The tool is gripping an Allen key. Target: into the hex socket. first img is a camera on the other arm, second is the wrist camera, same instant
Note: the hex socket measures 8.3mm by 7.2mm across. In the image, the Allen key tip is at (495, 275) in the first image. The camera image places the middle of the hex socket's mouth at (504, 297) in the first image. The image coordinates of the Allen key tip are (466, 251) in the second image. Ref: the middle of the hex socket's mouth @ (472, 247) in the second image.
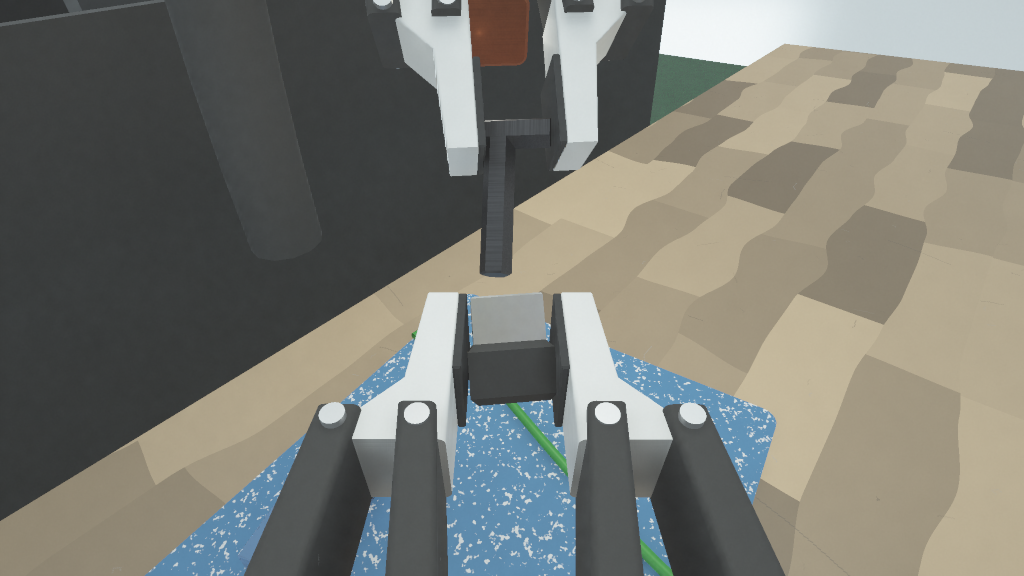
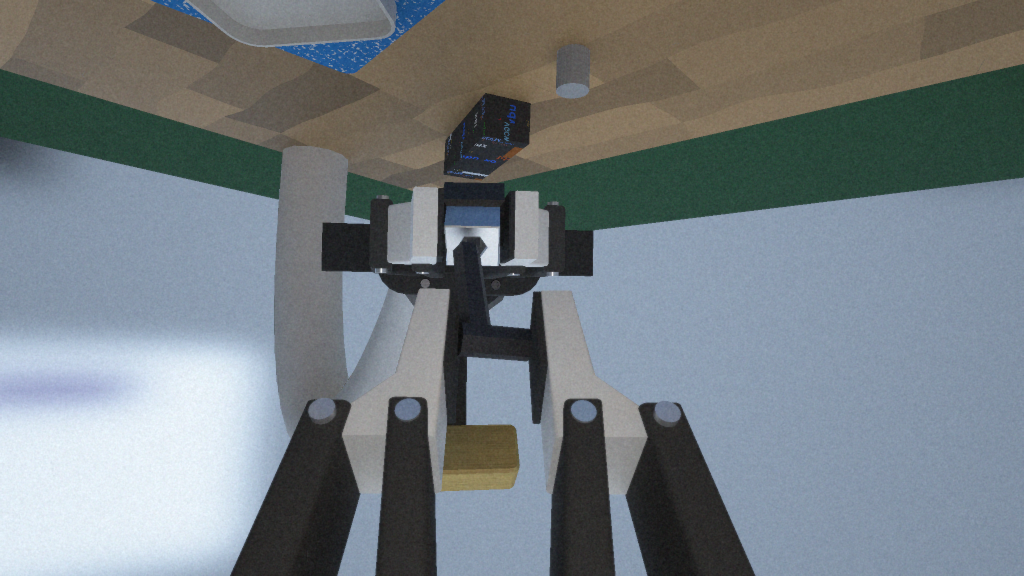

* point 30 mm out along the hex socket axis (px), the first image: (495, 175)
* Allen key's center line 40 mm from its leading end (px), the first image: (500, 122)
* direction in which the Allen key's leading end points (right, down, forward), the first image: [-0.03, 0.99, -0.17]
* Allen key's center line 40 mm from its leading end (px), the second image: (478, 350)
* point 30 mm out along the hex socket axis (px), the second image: (468, 318)
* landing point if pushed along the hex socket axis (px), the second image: (467, 239)
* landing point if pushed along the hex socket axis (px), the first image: (497, 298)
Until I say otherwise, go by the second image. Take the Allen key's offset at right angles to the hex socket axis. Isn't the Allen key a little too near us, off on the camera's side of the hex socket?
Yes
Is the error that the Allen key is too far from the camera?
No
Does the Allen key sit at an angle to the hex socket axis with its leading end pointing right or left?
left
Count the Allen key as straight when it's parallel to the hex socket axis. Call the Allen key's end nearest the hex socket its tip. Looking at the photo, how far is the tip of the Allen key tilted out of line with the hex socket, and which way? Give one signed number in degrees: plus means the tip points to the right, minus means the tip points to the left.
-6°
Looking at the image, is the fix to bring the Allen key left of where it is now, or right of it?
The fix is to bring it right.
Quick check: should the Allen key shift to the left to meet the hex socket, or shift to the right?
It should shift to the right.
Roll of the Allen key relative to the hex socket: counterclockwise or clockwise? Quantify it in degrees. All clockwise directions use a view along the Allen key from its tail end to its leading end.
clockwise, 12°
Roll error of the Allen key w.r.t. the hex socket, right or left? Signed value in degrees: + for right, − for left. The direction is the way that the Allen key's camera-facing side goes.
12
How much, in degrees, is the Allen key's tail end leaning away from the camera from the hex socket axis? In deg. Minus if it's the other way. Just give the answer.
-3
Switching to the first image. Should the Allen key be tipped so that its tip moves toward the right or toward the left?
Its tip should move toward the right.
